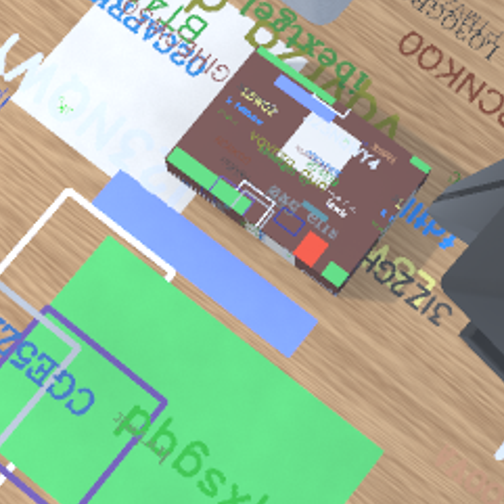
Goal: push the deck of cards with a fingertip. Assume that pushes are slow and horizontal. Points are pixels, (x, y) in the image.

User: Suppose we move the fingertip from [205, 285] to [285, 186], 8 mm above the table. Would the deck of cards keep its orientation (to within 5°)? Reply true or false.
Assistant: true
